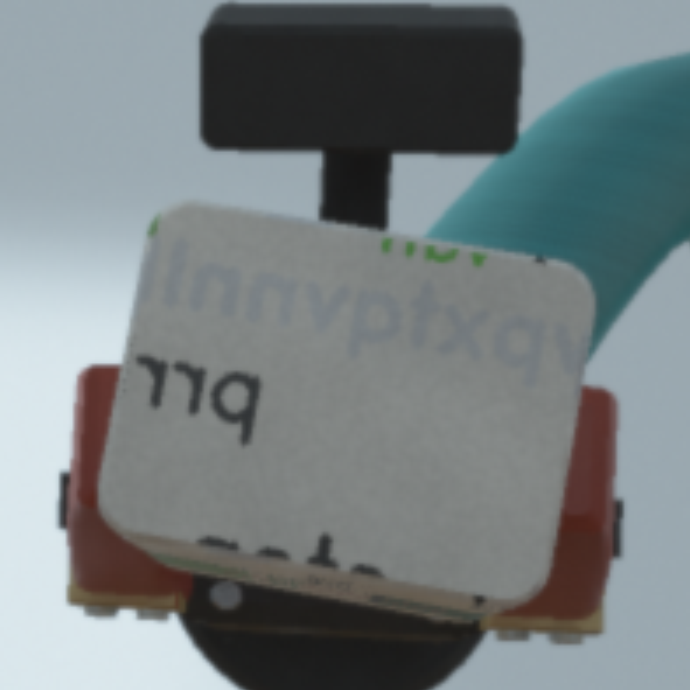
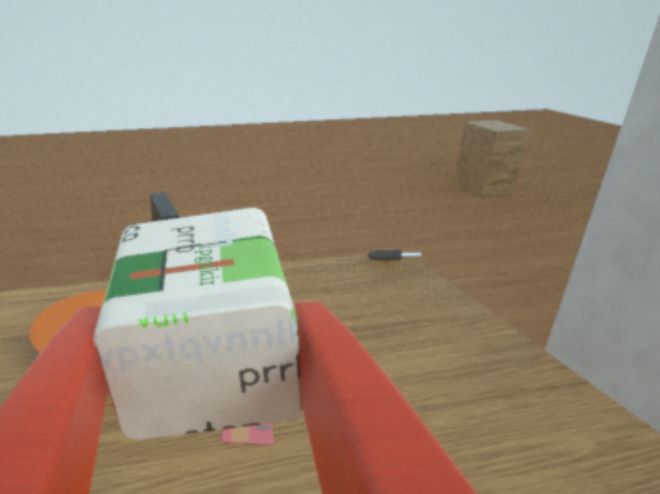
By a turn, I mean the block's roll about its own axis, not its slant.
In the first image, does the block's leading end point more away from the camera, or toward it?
toward

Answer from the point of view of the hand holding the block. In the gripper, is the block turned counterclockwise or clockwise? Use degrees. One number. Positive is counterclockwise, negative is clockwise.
7
